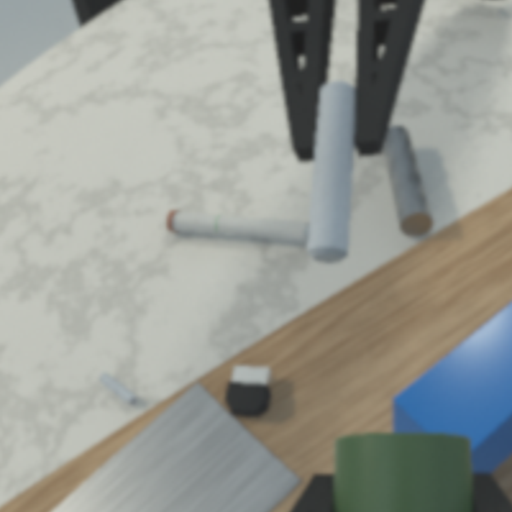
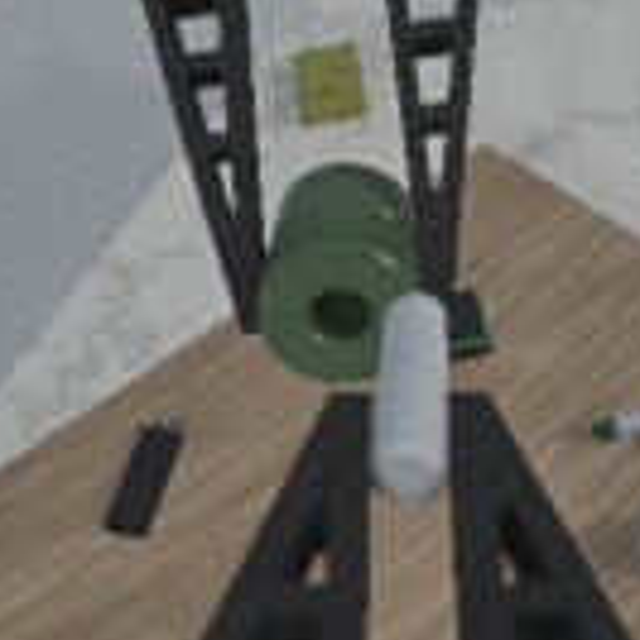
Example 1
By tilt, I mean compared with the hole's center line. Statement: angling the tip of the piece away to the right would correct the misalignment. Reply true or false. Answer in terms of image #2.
false

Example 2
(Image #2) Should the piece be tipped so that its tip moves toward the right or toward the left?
Its tip should move toward the left.

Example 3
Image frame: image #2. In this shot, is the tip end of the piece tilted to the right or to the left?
It's tilted to the right.

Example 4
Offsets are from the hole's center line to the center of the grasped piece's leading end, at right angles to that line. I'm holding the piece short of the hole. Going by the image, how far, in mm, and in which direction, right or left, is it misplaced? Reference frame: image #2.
10 mm, right

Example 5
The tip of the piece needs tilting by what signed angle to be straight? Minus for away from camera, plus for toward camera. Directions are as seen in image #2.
+6°

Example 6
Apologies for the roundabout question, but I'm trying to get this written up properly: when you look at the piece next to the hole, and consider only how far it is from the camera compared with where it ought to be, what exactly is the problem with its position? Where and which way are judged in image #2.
It's too close to the camera

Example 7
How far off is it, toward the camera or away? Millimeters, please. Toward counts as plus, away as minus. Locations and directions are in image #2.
+18 mm
